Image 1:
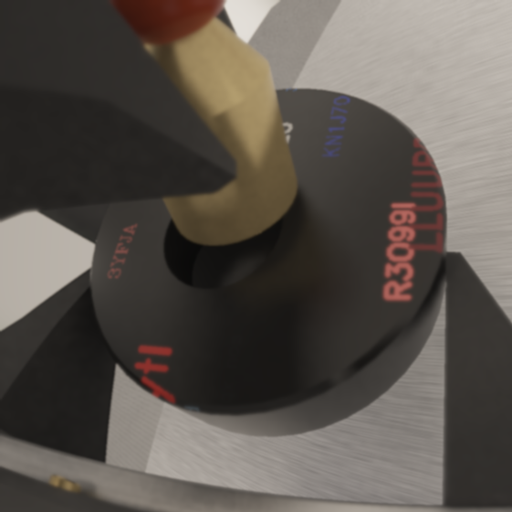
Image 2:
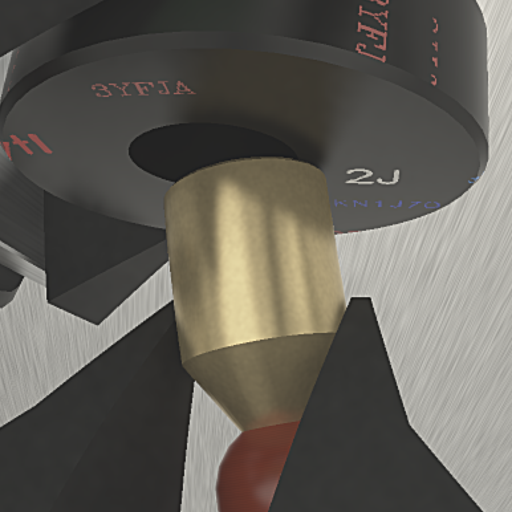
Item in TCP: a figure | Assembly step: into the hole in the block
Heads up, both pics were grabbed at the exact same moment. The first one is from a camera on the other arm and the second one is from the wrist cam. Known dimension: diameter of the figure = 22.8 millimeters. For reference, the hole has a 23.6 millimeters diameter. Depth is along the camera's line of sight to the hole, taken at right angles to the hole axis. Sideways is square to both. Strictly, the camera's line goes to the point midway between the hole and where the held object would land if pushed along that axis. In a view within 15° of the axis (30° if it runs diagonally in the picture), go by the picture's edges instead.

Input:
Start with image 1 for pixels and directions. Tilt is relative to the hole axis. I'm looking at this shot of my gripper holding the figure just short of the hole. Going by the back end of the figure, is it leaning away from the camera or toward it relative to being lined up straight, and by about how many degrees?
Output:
Away from the camera, 8°
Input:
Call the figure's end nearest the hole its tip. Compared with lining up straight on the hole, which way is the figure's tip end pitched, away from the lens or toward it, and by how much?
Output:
Toward the lens, 8°
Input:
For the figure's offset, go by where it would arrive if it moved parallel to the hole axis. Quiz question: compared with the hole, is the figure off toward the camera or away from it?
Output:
Away from it
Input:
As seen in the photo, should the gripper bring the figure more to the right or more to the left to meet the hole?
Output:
It should bring it more to the left.
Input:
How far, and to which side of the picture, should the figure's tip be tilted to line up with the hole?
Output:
7° to the right
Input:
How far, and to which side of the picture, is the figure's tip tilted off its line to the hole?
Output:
7° to the left
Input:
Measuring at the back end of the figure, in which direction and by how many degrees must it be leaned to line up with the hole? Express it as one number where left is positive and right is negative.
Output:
+7°
